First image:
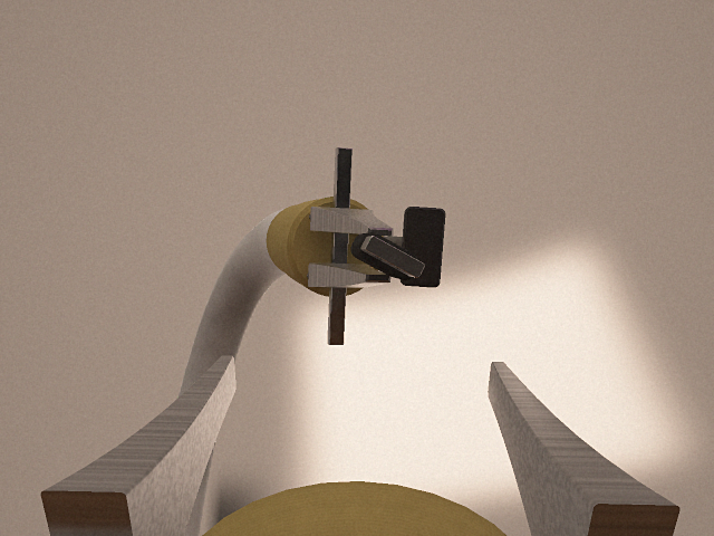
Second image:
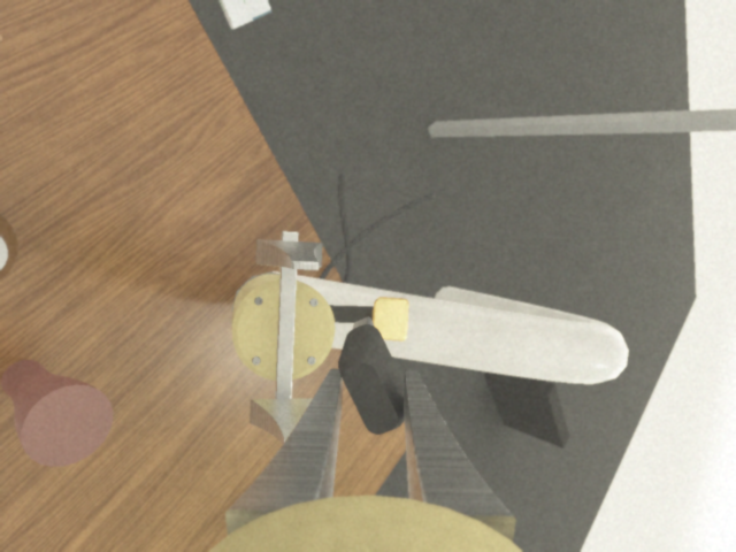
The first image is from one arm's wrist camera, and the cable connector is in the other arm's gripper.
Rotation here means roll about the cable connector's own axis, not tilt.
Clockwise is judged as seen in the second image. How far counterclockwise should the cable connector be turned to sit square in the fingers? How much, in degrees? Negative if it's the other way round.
-25.8

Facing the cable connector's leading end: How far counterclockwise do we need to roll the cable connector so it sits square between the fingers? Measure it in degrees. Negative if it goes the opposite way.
25.8

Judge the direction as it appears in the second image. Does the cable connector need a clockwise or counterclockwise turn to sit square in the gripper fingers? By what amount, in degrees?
25.8° clockwise
